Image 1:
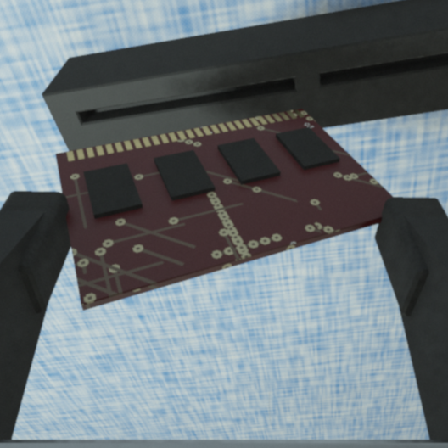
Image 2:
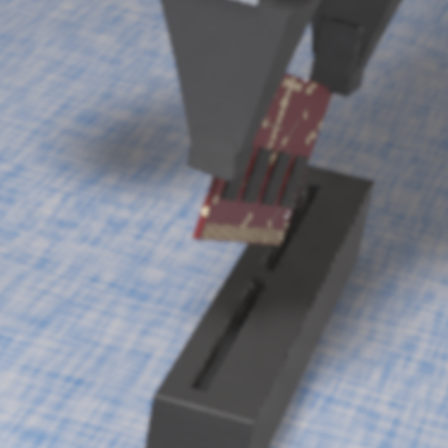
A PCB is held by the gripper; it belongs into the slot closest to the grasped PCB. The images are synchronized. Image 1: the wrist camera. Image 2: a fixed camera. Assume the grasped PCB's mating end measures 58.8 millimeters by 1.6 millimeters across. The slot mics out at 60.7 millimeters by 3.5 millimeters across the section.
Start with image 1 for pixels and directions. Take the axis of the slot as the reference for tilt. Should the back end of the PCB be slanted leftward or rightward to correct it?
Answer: It should be slanted leftward.
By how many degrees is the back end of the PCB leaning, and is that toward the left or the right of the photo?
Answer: 22°, toward the right.
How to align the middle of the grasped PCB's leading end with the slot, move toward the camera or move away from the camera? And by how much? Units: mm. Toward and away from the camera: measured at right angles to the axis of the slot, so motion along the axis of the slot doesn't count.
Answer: Away, 4.1 mm
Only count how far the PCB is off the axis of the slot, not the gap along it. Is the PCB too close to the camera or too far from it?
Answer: Too close
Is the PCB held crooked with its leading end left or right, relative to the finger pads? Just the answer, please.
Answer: Left
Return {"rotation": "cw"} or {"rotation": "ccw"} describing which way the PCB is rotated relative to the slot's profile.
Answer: {"rotation": "cw"}
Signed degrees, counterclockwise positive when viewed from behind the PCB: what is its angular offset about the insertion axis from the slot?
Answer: -11
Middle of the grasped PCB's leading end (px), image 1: x=189, y=131
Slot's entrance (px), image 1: x=185, y=101
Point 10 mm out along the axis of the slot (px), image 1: x=181, y=119
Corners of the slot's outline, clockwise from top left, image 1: x=77, y=112, x=294, y=78, x=295, y=90, x=82, y=123
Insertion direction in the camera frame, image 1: [-0.01, -0.62, 0.78]
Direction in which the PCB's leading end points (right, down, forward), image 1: [-0.38, -0.60, 0.70]
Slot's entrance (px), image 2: x=231, y=330
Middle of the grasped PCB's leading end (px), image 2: x=238, y=241
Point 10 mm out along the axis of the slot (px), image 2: x=238, y=294
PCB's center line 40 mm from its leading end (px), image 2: x=294, y=80
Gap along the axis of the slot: 21.8 mm
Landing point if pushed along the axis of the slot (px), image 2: x=223, y=321
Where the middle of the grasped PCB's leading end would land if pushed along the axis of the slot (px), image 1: x=195, y=90
